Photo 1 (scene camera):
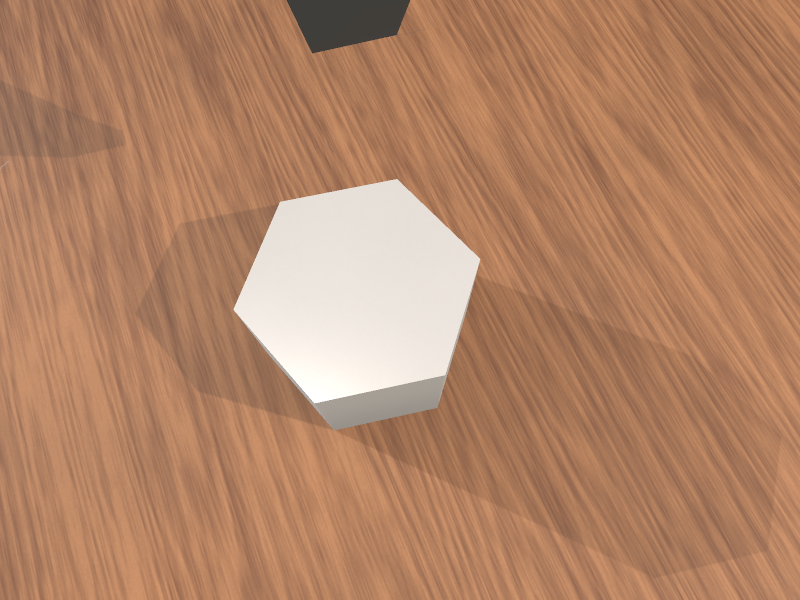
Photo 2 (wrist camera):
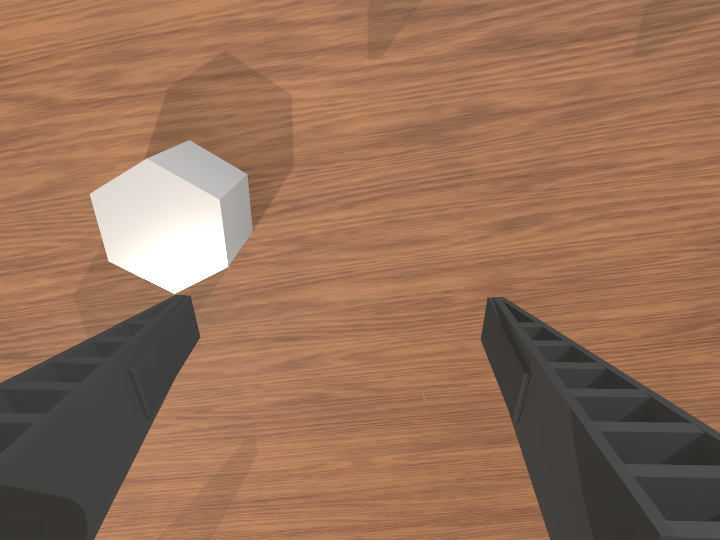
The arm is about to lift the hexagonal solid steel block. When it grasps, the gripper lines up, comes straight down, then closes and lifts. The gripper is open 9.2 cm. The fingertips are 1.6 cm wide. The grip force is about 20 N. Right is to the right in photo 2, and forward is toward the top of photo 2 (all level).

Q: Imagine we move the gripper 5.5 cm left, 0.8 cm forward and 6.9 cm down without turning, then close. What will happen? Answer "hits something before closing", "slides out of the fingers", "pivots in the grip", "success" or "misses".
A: hits something before closing

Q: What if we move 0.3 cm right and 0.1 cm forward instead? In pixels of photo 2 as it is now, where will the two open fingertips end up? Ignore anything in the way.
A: (205, 314) and (493, 316)

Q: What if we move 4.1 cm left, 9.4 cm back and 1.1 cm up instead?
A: (128, 523) and (353, 528)

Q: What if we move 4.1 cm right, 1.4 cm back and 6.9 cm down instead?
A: (339, 262) and (529, 263)

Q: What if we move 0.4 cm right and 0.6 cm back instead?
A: (210, 332) and (491, 335)

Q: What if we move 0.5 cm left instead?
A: (180, 316) and (467, 318)

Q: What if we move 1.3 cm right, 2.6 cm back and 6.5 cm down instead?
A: (283, 286) and (470, 287)

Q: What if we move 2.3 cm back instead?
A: (208, 372) and (473, 375)

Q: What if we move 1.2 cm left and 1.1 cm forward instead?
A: (150, 287) and (448, 288)
